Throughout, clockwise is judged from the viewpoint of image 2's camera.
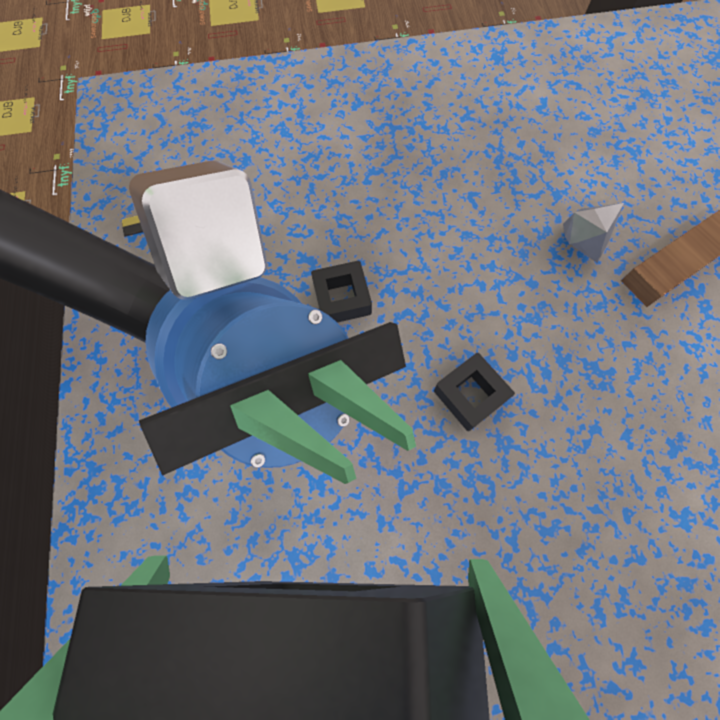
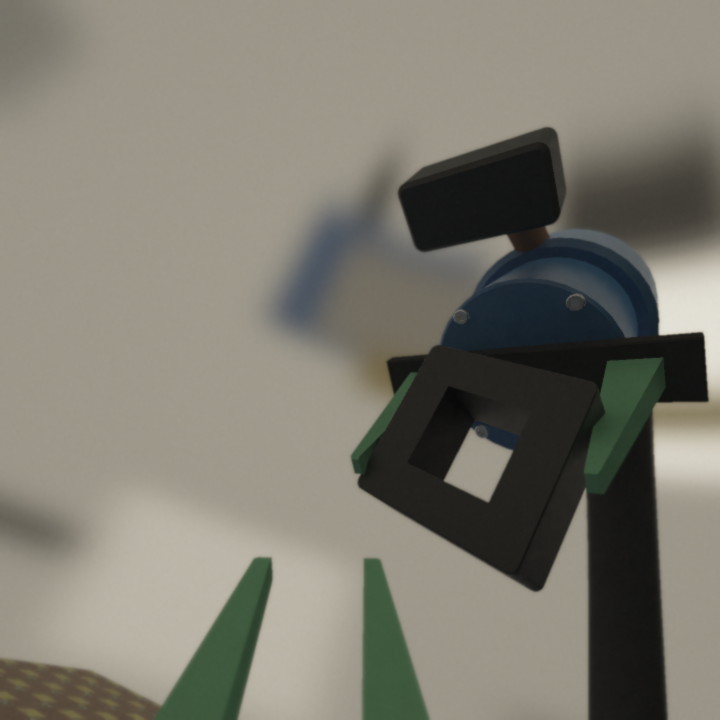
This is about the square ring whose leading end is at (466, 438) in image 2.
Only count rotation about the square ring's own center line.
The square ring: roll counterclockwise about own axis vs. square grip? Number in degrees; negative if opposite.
-20
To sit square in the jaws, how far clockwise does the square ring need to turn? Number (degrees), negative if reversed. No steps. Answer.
-20
